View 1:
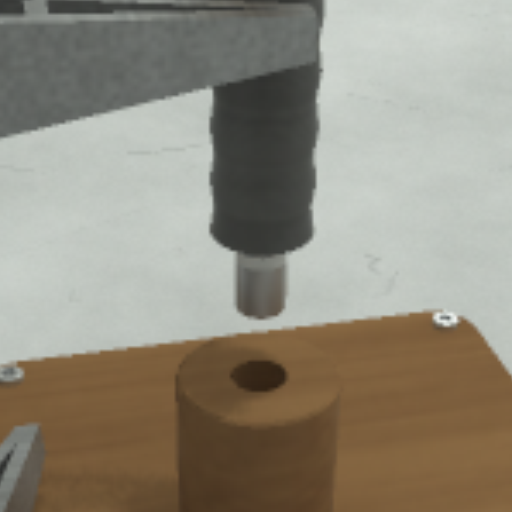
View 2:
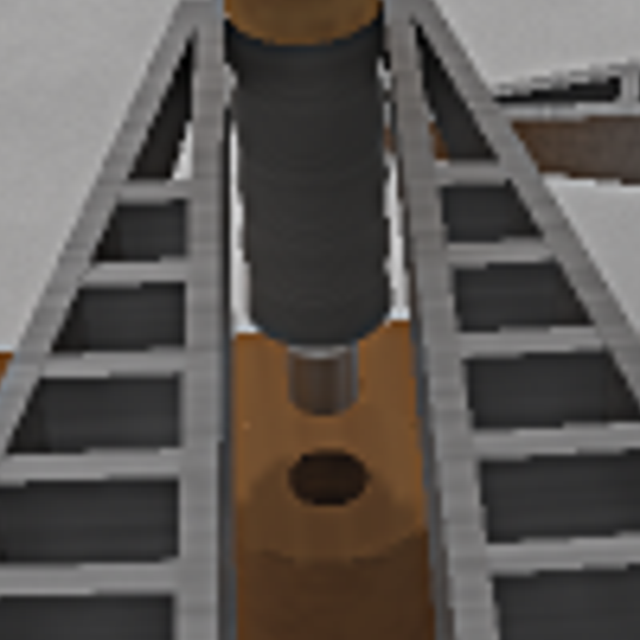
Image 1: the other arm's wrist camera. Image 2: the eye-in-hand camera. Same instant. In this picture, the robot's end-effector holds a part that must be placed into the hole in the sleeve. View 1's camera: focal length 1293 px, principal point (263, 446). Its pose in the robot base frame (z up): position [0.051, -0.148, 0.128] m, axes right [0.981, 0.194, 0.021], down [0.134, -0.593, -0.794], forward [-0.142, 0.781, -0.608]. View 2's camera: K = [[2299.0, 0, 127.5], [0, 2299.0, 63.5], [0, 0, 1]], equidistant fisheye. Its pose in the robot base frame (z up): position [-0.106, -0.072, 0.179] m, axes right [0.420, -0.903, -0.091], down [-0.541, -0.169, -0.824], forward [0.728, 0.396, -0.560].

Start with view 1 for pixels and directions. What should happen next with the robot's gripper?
It's lined up and straight, so guide it straight in.
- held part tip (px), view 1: (260, 306)
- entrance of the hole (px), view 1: (258, 375)
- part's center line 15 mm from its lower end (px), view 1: (262, 193)
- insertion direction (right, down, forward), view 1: [-0.02, 0.79, 0.61]
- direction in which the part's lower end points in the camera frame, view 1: [-0.02, 0.79, 0.61]
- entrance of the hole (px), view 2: (328, 477)
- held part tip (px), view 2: (324, 392)
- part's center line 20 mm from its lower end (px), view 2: (314, 207)
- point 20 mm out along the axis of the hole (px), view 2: (319, 304)
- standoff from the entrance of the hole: 10.2 mm
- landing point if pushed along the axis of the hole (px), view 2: (328, 477)
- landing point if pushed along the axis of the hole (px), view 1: (258, 375)
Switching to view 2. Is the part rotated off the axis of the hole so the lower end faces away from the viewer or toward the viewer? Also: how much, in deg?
0°
